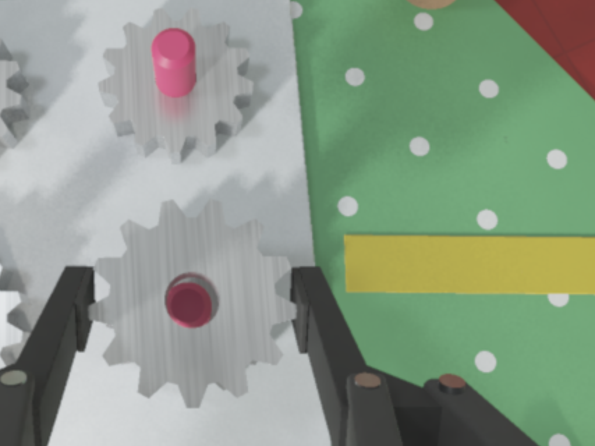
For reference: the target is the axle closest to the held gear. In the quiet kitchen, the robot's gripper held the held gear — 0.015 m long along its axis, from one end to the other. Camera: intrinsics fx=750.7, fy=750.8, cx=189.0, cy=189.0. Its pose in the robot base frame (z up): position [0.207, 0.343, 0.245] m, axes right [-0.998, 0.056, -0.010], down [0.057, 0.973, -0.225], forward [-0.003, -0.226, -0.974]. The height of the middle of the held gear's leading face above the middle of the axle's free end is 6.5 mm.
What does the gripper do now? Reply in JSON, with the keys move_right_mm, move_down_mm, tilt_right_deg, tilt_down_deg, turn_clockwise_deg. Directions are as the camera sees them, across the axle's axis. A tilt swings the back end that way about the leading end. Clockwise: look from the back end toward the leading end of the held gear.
{"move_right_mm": -1.4, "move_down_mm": 0.0, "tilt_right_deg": 0, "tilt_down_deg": -1, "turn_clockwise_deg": 0}

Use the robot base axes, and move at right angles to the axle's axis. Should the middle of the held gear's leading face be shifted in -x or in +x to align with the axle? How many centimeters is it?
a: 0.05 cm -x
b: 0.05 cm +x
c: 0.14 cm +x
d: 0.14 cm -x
c

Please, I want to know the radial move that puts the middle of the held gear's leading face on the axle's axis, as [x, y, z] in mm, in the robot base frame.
[1.4, 0.0, 0.0]

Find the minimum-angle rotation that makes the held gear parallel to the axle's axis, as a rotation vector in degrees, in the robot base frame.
[1, 0, 0]

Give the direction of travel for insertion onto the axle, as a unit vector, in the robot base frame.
[0.00, 0.00, -1.00]

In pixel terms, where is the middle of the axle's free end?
[187, 305]

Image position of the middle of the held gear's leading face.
[192, 303]

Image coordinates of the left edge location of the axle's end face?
[170, 305]

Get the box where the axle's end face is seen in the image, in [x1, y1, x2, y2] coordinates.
[170, 288, 204, 322]

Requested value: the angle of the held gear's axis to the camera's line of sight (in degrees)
4

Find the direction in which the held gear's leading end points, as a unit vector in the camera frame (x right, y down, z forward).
[0.01, 0.21, 0.98]

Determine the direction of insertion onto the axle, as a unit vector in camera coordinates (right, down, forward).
[0.01, 0.23, 0.97]

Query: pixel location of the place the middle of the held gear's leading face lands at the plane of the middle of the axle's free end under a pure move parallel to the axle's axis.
[192, 305]
